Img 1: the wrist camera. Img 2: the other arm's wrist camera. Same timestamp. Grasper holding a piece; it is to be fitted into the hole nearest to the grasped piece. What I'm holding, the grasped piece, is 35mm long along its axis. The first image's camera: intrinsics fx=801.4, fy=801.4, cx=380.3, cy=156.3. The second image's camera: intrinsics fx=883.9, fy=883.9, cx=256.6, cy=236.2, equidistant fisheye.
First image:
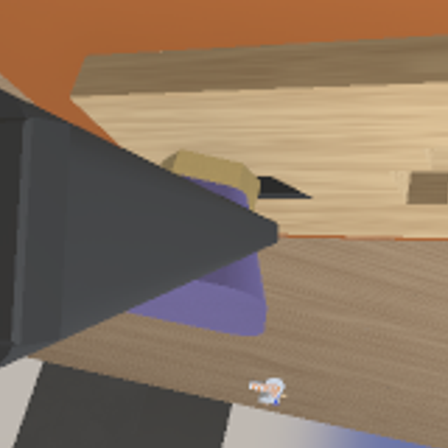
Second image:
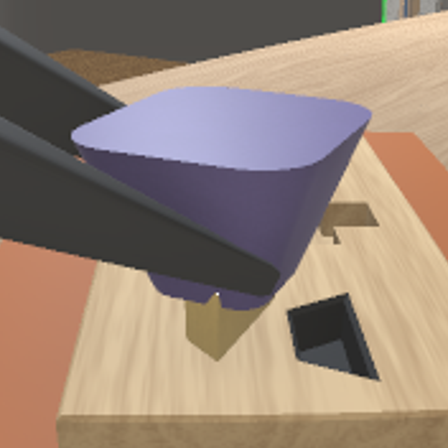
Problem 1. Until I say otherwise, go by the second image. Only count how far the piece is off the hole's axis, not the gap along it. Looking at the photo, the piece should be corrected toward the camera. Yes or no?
No
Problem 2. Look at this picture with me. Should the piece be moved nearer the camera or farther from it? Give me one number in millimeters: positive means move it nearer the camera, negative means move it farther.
-2.9 mm
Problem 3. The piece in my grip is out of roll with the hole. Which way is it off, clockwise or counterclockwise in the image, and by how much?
Clockwise, by 25.7°.
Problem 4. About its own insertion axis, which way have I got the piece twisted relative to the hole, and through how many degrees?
Clockwise, through 25.7 degrees.
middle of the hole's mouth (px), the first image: [247, 187]
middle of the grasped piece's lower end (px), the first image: [212, 162]
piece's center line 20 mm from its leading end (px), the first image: [189, 237]
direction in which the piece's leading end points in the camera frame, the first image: [0.17, -0.87, 0.47]
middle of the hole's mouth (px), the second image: [327, 333]
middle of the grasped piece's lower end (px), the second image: [227, 325]
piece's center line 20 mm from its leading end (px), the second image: [228, 213]
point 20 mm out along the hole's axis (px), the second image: [333, 224]
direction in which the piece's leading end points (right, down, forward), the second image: [-0.02, 0.93, 0.38]
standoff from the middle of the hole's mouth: 2.3 mm
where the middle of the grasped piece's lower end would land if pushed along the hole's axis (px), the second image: [226, 337]
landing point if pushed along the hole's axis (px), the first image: [214, 154]
